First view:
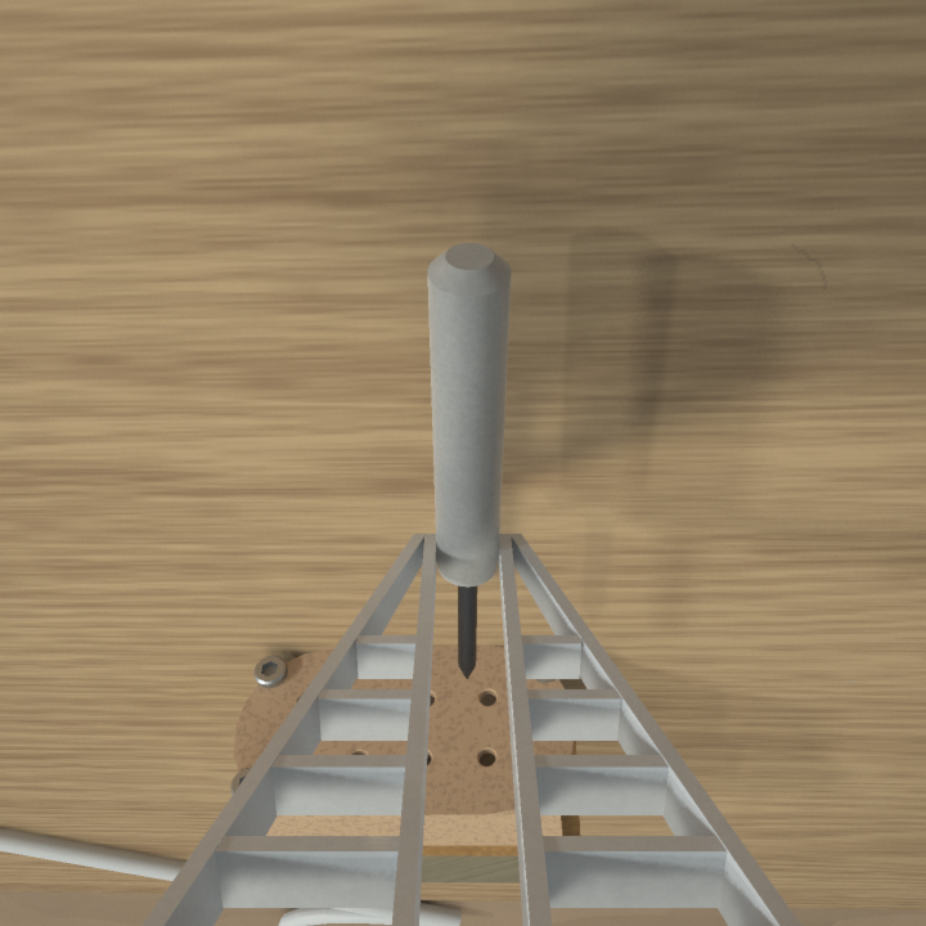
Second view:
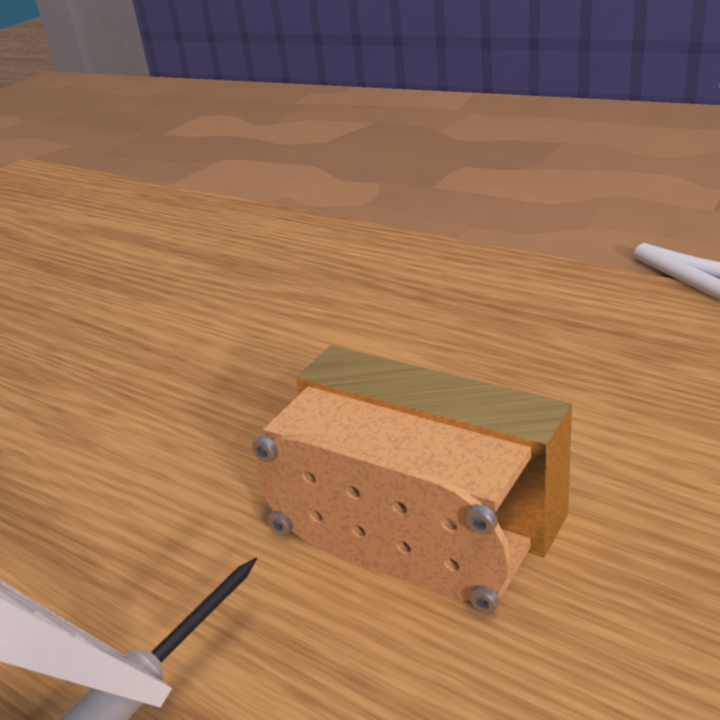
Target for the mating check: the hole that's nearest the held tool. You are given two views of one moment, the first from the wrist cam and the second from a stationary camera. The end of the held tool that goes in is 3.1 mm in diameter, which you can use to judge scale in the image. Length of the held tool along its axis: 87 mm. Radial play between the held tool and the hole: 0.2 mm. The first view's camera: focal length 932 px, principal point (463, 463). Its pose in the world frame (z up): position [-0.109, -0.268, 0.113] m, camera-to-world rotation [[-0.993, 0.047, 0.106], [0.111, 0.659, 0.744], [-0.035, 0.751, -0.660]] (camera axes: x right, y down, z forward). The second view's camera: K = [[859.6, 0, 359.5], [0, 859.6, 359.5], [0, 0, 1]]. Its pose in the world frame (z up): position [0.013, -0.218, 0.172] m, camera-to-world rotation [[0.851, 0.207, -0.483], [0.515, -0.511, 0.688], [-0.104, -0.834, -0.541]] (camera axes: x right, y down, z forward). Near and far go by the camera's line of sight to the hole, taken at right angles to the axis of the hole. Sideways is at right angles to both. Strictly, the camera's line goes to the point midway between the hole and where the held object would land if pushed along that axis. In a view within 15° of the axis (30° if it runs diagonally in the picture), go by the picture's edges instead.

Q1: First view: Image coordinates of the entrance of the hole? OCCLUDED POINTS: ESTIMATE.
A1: (486, 757)
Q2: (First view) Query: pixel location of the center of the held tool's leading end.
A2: (467, 677)
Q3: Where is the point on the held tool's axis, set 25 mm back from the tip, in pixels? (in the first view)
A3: (467, 594)
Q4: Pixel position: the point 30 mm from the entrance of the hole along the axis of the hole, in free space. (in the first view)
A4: (471, 682)
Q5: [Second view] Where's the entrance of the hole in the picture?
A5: (309, 477)
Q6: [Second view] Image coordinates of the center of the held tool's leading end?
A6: (256, 557)
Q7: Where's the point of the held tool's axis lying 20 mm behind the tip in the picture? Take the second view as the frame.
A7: (193, 620)
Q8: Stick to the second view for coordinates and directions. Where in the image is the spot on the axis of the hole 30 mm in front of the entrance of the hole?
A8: (232, 560)
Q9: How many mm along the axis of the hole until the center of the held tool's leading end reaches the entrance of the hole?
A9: 24 mm
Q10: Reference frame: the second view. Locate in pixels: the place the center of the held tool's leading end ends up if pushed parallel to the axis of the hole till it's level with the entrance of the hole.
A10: (316, 491)
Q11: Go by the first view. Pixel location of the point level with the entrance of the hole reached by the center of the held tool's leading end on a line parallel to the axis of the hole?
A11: (479, 738)
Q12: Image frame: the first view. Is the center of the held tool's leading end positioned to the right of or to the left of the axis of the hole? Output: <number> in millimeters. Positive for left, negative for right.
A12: 1
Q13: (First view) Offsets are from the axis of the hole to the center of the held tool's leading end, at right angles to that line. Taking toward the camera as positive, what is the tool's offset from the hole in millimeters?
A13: -4 mm
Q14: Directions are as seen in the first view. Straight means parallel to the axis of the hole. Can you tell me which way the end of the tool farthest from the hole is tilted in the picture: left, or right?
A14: Right
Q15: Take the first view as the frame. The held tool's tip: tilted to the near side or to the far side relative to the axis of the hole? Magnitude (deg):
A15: Near side, 1°
